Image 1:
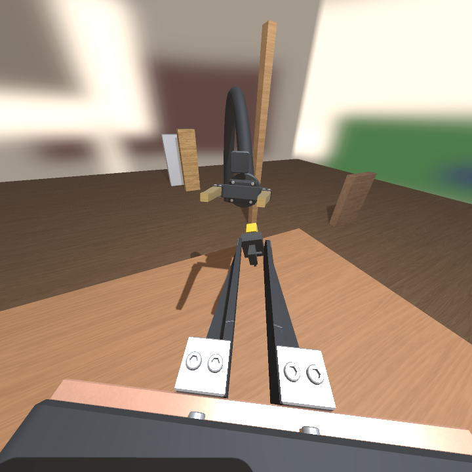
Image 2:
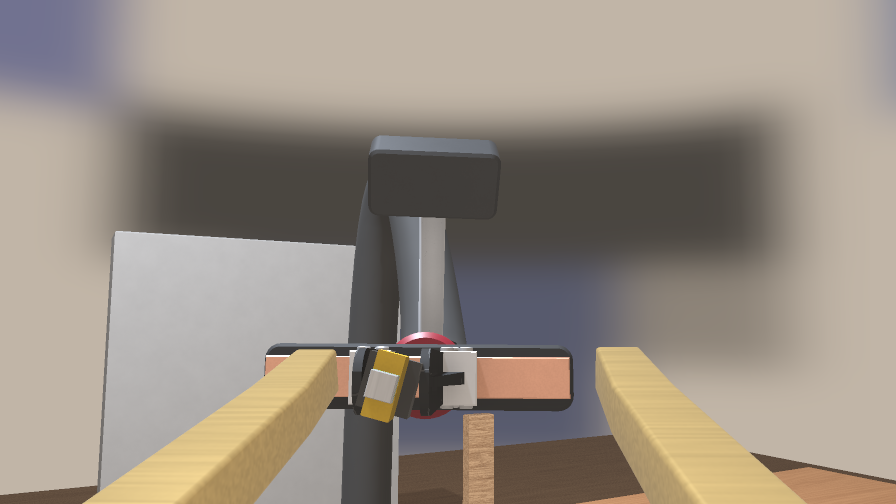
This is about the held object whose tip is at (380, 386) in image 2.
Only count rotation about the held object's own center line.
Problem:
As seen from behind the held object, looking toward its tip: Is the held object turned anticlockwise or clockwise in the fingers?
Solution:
anticlockwise
